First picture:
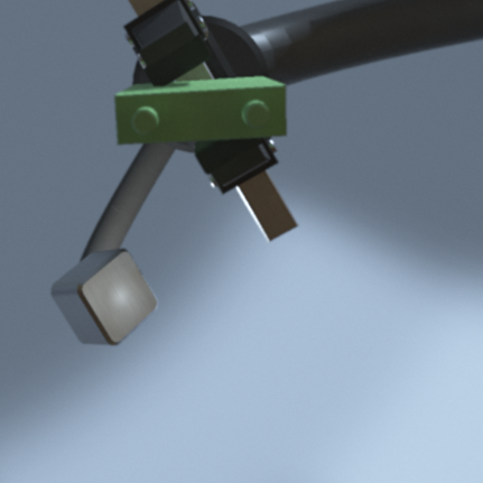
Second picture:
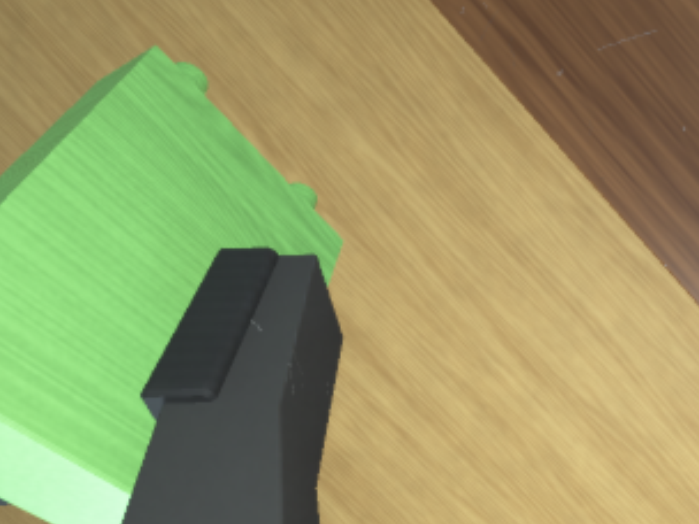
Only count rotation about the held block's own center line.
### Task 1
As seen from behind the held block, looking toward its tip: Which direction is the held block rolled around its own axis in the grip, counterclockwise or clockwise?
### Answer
Counterclockwise

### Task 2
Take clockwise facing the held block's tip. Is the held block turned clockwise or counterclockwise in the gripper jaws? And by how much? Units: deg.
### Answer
27.8° clockwise

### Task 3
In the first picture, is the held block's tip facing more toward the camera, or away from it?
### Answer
Toward

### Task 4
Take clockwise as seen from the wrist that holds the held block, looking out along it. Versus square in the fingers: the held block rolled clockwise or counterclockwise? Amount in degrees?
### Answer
27.8° counterclockwise

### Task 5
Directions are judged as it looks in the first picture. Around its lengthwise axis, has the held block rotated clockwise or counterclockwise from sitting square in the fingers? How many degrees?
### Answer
27.8° clockwise
